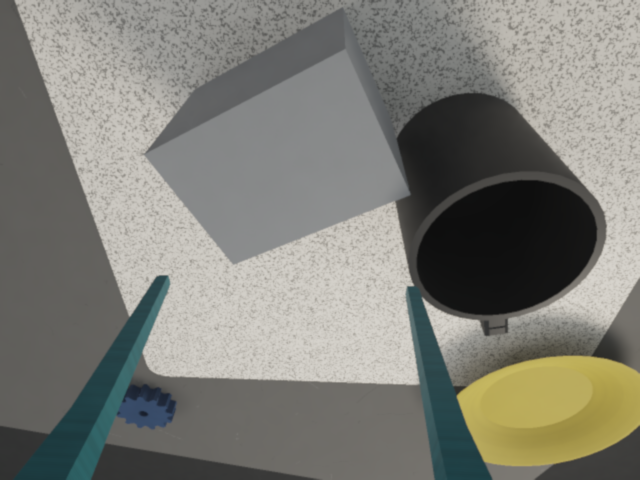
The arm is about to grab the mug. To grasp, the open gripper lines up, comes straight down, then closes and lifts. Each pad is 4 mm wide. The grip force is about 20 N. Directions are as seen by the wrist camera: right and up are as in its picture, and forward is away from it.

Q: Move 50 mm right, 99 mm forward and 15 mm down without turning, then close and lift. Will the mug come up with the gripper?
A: No.
